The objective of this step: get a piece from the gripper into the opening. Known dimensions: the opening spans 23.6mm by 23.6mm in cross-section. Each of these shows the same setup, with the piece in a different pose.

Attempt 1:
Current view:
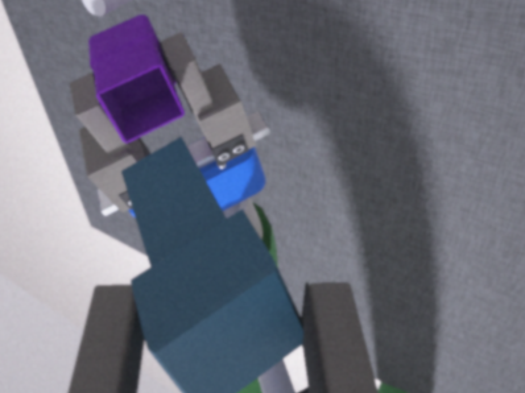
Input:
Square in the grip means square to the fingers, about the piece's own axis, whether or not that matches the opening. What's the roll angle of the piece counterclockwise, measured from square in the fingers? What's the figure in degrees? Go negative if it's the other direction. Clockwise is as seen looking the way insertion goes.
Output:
21
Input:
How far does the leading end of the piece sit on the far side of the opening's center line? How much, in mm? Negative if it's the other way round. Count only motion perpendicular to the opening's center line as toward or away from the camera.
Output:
13.5
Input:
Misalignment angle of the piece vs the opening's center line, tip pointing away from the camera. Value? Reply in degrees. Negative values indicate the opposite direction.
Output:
1
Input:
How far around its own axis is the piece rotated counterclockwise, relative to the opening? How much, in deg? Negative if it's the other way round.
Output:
0
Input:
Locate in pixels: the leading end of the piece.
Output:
[164, 176]
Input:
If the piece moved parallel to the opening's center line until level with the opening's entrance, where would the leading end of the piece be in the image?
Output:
[153, 132]

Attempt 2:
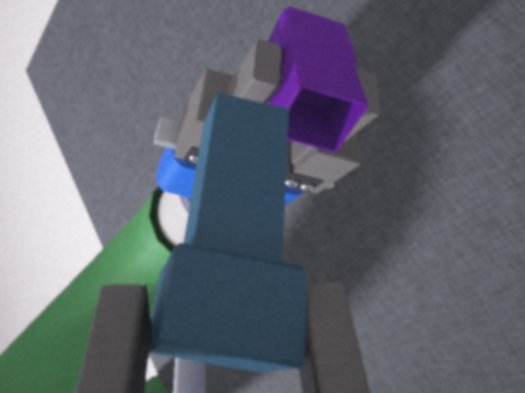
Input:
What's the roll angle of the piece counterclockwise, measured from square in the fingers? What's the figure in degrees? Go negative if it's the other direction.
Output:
-13
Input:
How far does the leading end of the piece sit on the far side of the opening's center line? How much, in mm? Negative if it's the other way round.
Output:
-16.0
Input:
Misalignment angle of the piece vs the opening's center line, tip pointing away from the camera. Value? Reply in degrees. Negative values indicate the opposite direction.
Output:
-16
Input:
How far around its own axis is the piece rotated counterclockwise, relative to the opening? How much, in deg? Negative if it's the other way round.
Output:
5
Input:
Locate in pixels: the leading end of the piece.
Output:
[243, 117]
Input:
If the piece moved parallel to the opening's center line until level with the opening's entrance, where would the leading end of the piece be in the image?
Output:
[243, 93]

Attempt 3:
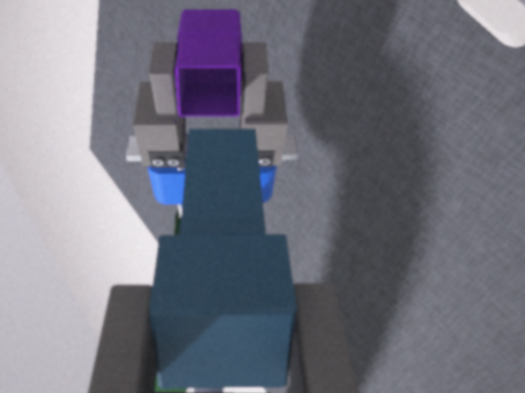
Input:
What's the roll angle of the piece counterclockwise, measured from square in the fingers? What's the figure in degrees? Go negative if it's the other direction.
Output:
0
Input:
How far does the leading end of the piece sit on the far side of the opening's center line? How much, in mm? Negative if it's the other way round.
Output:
0.2
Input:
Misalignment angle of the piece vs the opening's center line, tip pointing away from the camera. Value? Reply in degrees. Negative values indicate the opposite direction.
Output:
0
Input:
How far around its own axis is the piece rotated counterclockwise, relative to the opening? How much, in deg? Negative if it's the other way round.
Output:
0
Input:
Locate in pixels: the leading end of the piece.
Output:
[222, 153]
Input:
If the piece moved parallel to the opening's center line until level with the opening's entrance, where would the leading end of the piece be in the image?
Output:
[222, 92]

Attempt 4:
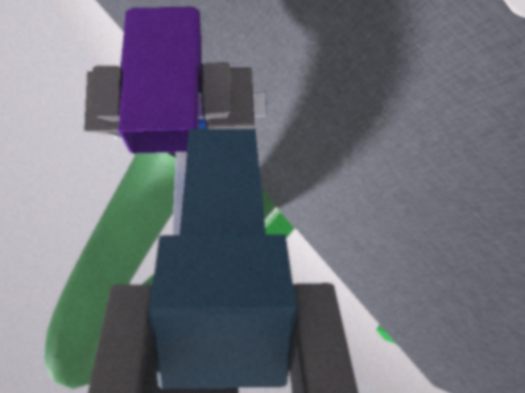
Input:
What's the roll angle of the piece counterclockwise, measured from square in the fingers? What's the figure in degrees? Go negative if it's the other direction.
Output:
0
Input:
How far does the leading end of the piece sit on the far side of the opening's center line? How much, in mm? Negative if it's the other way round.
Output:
-4.3
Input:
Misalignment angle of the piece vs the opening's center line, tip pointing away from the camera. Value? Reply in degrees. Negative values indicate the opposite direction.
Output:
29
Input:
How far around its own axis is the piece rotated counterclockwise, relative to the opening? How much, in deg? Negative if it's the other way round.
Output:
0
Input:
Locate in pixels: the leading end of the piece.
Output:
[222, 153]
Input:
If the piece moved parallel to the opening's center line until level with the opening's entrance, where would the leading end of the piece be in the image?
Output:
[221, 137]

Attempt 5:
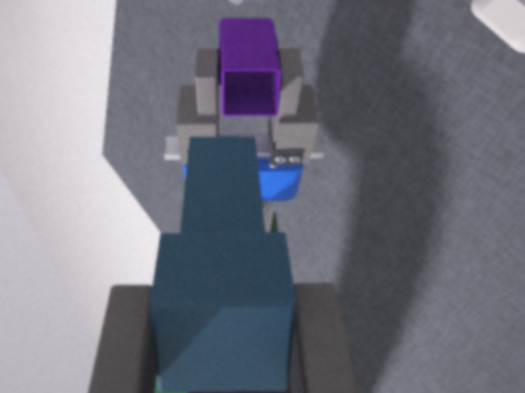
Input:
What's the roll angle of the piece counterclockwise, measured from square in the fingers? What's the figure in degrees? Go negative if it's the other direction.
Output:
0
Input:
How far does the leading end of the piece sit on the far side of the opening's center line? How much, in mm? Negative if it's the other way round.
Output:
-7.5
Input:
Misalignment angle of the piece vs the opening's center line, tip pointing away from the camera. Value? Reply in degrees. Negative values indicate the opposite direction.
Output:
3
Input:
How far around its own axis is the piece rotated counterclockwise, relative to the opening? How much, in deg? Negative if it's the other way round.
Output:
0
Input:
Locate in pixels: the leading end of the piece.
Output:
[222, 162]
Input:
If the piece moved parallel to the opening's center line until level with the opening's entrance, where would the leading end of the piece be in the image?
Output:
[222, 81]

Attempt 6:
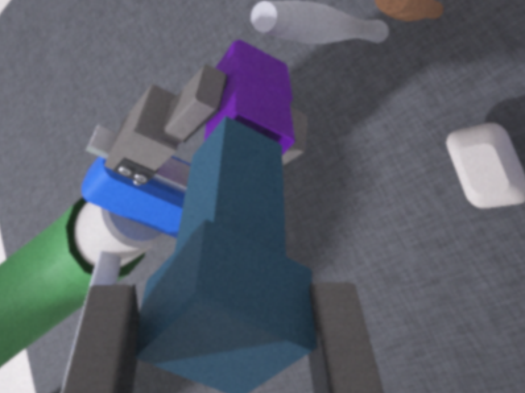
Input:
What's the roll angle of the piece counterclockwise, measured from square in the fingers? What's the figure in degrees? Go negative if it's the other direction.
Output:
-32
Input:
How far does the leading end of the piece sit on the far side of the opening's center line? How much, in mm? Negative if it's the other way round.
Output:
-10.3
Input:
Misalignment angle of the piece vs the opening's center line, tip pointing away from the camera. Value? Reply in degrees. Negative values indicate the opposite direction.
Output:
-1
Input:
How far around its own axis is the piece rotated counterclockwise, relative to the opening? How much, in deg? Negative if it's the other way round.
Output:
-1
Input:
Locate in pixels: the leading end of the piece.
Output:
[236, 150]
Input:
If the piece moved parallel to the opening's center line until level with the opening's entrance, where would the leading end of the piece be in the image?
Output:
[236, 126]

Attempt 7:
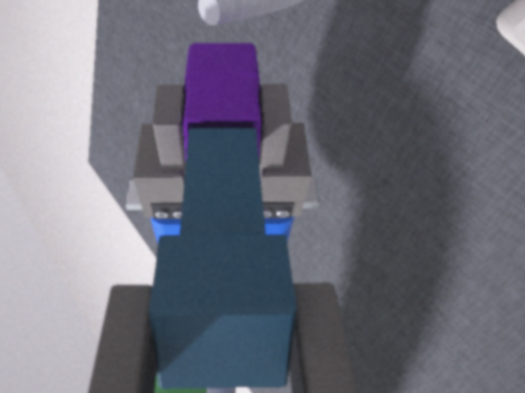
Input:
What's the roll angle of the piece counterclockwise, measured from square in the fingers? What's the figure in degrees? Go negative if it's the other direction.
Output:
0
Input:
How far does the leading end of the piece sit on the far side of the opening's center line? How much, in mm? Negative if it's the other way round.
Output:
0.0
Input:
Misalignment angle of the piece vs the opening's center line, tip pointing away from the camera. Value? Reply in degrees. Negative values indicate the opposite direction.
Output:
0
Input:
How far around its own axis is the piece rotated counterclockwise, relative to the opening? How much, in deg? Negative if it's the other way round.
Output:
0
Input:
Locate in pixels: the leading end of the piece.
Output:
[222, 153]
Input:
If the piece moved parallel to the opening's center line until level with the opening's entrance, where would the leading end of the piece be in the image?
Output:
[222, 148]

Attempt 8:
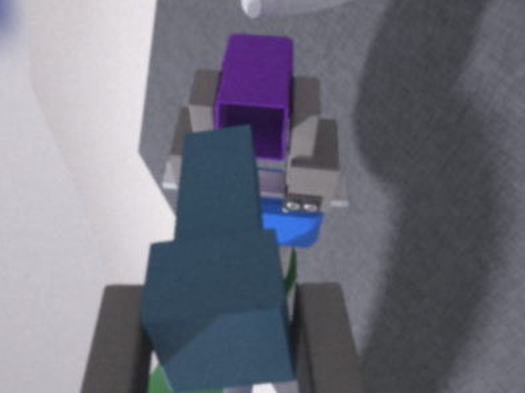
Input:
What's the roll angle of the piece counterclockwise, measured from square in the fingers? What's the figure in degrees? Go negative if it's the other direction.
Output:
9
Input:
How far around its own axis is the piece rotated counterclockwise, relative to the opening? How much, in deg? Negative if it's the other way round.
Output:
9
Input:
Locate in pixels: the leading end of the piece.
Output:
[222, 153]
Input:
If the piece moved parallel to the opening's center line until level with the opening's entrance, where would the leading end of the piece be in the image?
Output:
[227, 128]
